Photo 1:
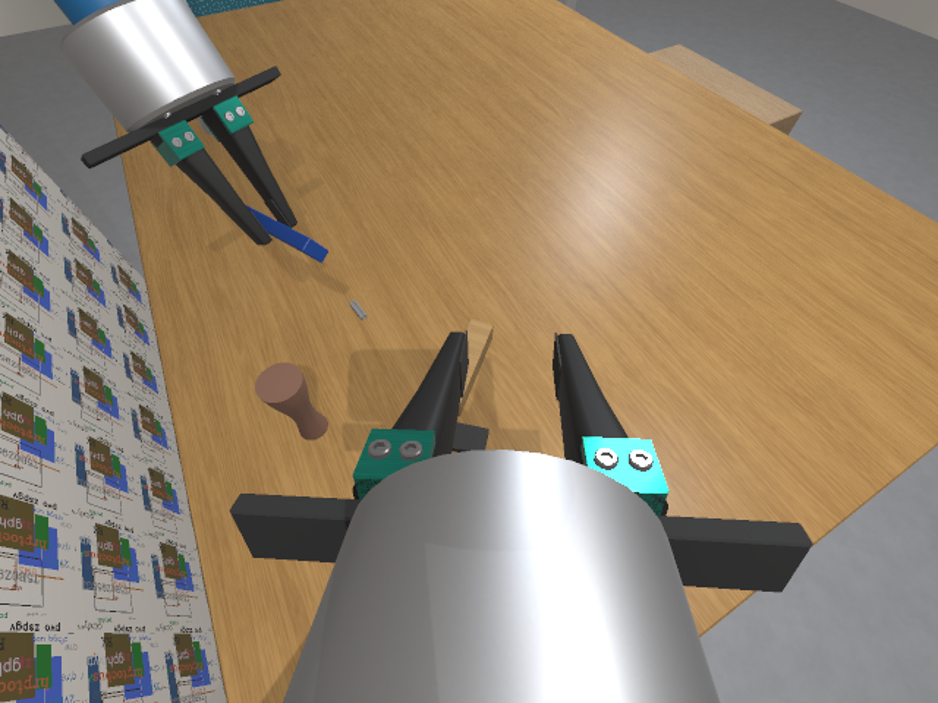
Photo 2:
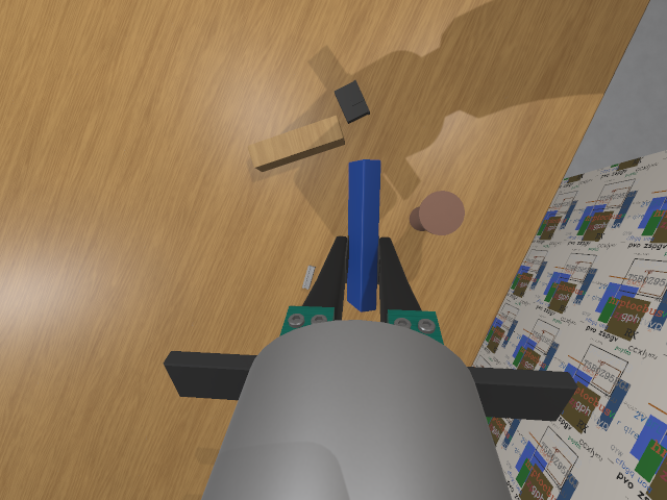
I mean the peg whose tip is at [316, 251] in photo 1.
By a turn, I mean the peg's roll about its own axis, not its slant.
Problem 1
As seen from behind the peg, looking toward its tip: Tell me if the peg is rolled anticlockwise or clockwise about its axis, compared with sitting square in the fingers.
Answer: Clockwise

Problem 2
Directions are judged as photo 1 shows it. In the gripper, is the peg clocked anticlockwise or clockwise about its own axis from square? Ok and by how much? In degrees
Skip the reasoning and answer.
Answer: Anticlockwise, 27°

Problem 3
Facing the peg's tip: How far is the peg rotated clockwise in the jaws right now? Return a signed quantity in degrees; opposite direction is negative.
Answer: -27

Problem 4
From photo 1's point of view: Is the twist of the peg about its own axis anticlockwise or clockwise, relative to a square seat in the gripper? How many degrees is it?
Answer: Anticlockwise, 27°
